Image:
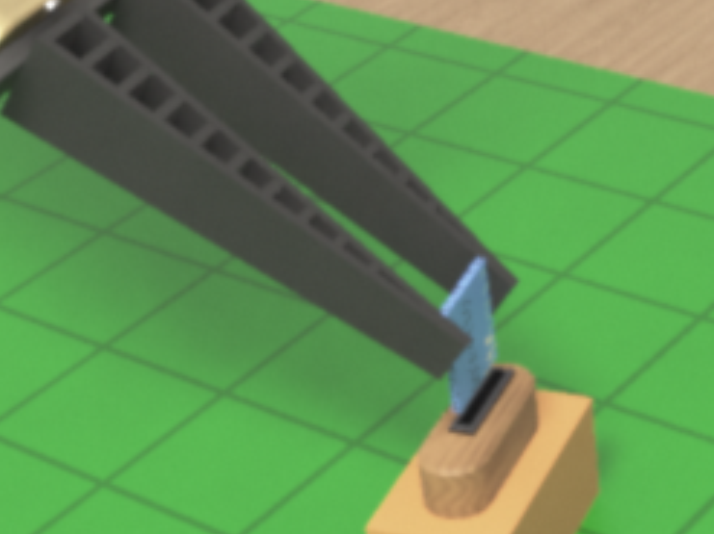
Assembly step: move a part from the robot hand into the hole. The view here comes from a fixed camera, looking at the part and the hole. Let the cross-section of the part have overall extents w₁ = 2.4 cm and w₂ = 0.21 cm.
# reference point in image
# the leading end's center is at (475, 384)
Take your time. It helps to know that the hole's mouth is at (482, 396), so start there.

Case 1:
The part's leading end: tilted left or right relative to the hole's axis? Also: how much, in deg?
Right, 1°

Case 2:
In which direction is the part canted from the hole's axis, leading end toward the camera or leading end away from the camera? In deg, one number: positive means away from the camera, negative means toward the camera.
4

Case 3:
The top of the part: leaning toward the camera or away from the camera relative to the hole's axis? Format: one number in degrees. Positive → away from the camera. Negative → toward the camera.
-4

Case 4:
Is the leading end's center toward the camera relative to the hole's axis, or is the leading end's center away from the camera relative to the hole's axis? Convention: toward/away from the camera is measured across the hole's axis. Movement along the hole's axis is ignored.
Toward

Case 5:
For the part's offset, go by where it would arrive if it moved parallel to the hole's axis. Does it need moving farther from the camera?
Yes.
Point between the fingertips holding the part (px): (480, 330)
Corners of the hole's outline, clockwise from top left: (493, 368), (507, 370), (470, 426), (456, 423)
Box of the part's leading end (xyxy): [453, 356, 497, 413]
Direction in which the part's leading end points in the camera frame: [0.11, 0.75, 0.65]
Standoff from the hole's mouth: 7.0 mm
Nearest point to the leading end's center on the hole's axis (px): (479, 374)
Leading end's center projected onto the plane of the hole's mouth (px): (478, 406)
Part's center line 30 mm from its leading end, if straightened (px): (463, 286)
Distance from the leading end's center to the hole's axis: 4.4 mm
